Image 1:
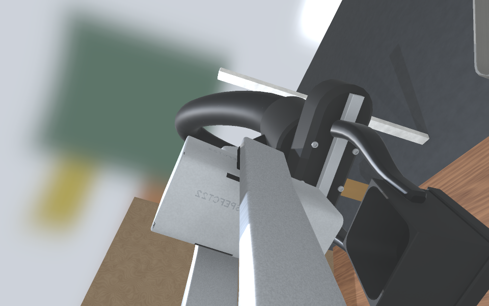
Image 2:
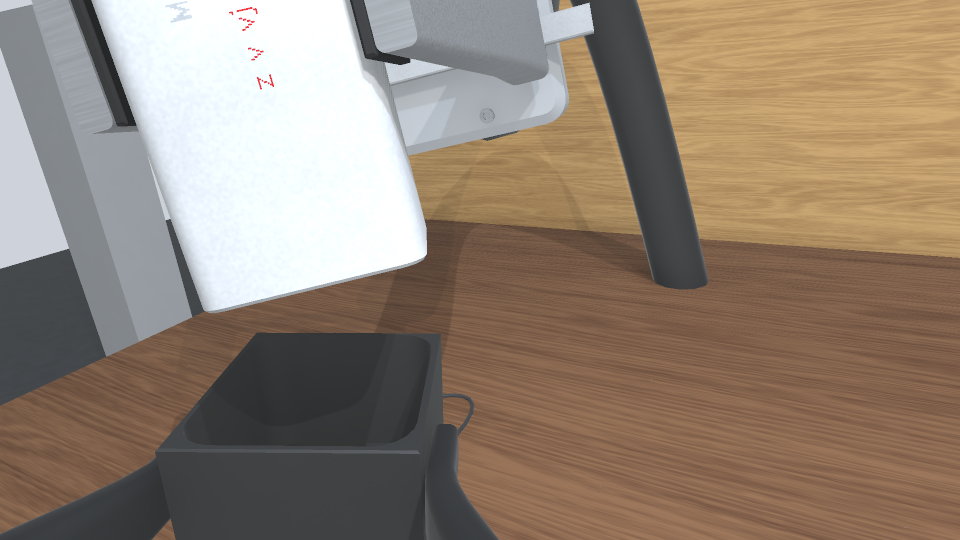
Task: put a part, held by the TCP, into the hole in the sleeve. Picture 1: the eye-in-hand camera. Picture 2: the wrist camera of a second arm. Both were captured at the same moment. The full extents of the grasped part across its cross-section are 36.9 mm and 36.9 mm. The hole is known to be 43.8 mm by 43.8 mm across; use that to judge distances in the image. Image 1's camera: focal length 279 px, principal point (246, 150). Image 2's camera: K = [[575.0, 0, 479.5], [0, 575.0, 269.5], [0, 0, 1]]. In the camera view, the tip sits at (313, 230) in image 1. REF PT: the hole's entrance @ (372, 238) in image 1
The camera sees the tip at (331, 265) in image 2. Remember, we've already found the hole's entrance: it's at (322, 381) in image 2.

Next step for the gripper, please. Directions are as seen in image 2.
Tilt the part's tail end 10.5° right and 9.3° towards the camera, pivoting on its tip. Twist it 7.1° clockwise, as seen from its tail end. Move the part 4 mm left and 7 mm away from the camera. Then push it straight in.
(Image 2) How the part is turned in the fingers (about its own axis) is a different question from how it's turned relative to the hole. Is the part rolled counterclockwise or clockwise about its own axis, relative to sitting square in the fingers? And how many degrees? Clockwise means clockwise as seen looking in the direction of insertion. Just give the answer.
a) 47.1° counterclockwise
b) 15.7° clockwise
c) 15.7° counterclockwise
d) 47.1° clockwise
c
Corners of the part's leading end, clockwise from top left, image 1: (316, 187), (345, 220), (308, 281), (288, 237)
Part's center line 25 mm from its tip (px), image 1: (271, 215)
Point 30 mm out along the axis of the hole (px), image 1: (315, 227)
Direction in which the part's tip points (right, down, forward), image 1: [0.90, 0.37, 0.23]
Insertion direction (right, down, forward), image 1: [0.97, 0.22, 0.07]
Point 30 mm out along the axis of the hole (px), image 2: (308, 246)
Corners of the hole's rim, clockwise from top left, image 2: (259, 334), (434, 335), (412, 446), (167, 444)
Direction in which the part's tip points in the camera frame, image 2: [0.22, 0.95, 0.24]
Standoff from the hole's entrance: 28 mm
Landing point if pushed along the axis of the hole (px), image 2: (344, 395)
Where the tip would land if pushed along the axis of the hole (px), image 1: (363, 240)
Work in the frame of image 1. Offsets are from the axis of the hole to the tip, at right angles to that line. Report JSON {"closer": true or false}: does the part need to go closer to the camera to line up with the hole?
{"closer": true}
